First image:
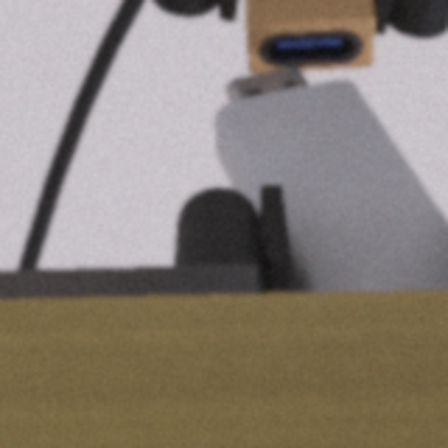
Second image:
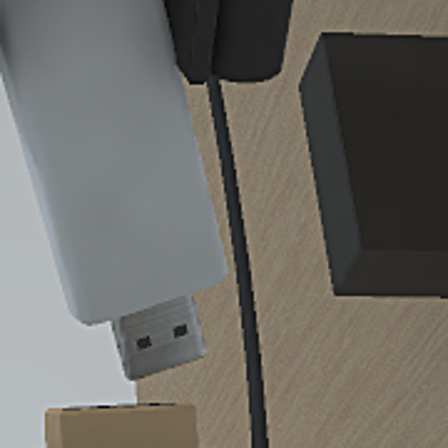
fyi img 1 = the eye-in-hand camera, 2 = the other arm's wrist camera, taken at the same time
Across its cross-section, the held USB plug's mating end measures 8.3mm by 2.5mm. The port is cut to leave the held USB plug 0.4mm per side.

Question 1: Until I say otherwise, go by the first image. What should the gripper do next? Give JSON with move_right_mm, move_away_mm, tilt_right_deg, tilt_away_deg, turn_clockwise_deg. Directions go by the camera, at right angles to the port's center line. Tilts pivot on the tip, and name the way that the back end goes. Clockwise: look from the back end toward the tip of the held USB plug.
{"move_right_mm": 5.1, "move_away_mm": -0.6, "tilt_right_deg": -17, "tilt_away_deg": 13, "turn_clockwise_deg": -3}

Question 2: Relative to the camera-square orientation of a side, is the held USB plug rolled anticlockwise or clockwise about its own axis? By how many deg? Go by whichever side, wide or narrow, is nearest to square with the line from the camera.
23° clockwise
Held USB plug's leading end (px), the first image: [262, 81]
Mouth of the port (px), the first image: [310, 48]
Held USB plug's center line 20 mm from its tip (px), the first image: [330, 195]
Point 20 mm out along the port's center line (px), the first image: [321, 200]
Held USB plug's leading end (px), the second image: [167, 366]
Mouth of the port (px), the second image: [118, 406]
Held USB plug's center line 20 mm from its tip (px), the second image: [113, 163]
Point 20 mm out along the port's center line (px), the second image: [111, 193]
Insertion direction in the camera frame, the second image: [0.04, 1.00, 0.08]
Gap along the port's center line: 3.5 mm
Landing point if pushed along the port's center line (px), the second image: [168, 403]
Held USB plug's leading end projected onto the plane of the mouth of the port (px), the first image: [261, 56]
